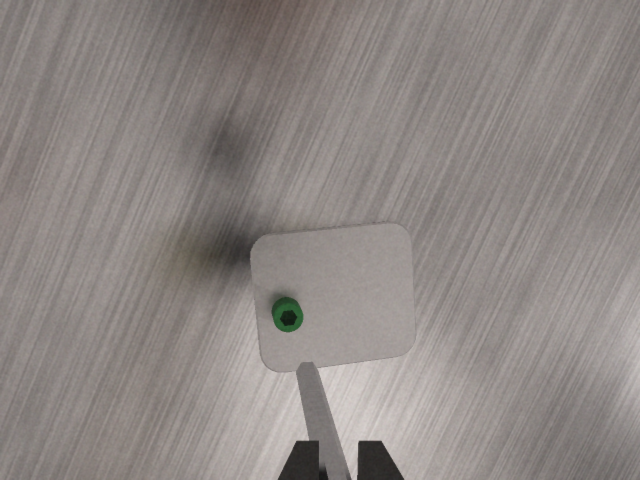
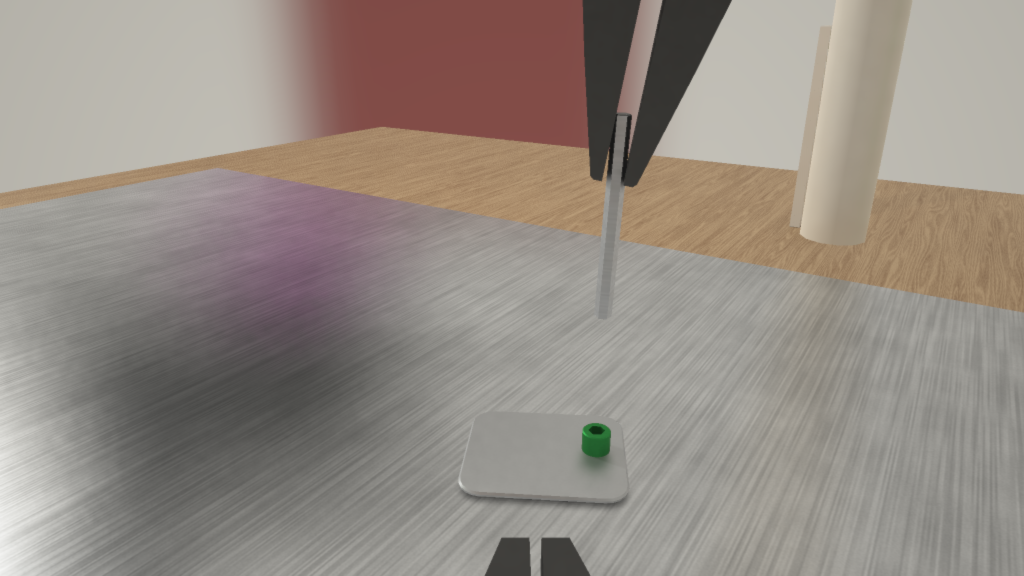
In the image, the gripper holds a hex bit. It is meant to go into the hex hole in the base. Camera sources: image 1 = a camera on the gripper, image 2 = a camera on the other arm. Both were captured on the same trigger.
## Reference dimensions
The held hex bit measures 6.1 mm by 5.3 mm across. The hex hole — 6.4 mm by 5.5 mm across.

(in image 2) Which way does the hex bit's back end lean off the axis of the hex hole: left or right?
right
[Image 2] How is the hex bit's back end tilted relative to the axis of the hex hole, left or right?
right
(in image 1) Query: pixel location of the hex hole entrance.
[288, 318]
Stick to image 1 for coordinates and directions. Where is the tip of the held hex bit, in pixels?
[306, 370]
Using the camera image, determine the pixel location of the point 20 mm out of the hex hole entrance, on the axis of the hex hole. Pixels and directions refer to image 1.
[295, 337]
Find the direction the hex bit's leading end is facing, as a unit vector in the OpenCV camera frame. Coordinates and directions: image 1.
[-0.12, -0.15, 0.98]
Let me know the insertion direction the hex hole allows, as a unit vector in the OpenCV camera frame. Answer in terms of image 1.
[-0.16, -0.16, 0.97]
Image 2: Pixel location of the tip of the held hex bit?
[602, 316]
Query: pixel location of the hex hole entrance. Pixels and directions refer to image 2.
[596, 430]
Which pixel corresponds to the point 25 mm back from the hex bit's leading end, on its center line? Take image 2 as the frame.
[609, 249]
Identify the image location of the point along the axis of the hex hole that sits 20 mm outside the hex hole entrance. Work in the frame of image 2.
[599, 383]
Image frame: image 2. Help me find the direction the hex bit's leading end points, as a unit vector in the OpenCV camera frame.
[-0.04, 0.92, 0.39]
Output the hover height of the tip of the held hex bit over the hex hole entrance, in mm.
47.2 mm
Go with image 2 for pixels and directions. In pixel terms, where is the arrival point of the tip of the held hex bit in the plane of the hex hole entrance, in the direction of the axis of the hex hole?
[596, 430]
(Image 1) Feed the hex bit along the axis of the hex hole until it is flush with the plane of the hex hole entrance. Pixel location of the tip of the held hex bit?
[288, 318]
